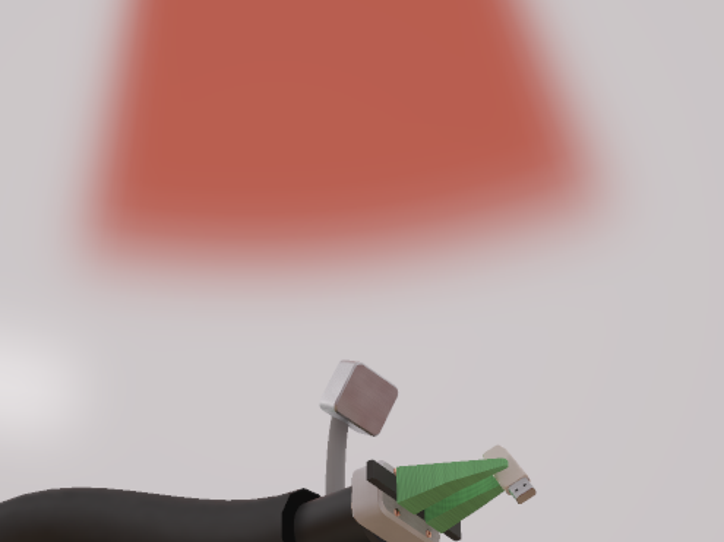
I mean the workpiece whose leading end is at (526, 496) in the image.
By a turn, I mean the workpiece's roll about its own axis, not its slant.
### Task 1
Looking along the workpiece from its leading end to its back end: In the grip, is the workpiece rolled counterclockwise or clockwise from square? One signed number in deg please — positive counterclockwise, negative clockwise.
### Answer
-16

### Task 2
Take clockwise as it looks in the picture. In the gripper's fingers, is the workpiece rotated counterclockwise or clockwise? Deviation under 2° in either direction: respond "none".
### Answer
Clockwise

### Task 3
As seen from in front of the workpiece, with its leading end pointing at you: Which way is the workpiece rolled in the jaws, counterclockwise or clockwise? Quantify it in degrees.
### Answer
Clockwise, 16°
